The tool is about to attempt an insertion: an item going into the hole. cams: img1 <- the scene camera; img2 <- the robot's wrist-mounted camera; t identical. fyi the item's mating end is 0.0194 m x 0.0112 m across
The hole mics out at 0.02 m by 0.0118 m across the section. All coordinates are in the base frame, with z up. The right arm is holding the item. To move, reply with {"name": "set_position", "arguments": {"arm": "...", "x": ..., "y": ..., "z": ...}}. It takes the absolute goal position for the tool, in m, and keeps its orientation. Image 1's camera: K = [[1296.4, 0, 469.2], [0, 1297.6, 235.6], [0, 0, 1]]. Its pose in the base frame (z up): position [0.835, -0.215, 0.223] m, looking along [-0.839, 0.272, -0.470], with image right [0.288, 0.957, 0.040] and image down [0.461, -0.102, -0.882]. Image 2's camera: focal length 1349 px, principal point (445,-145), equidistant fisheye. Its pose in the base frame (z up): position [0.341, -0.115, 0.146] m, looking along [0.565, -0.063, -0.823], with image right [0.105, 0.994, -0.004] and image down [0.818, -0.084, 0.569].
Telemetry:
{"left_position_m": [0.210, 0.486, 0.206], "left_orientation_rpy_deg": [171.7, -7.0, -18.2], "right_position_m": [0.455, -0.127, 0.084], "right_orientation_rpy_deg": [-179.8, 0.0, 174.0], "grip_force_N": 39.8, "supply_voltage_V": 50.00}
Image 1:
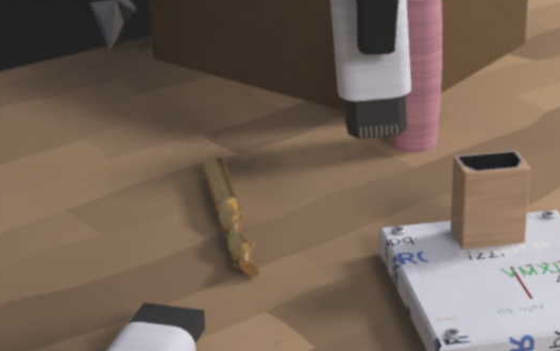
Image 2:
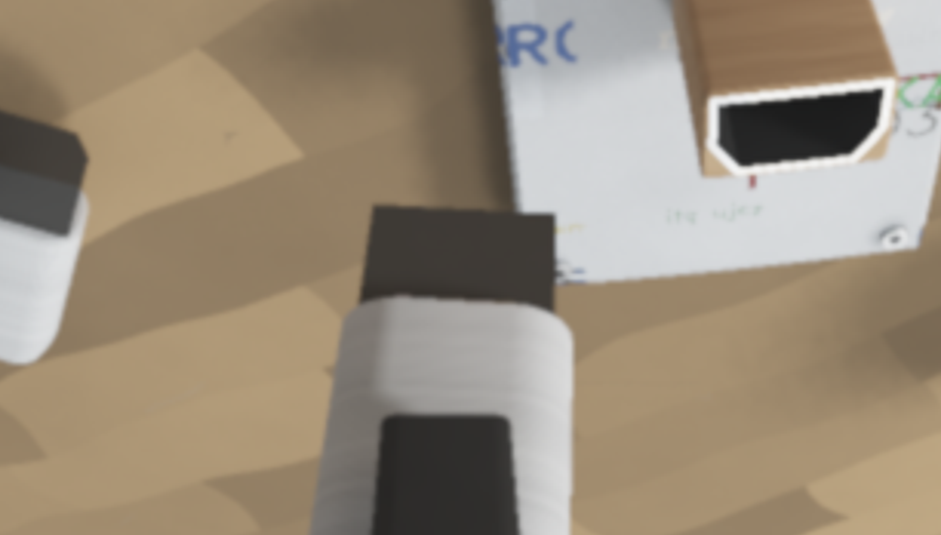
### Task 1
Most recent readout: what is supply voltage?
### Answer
50.00 V
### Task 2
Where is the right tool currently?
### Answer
[0.455, -0.127, 0.084]
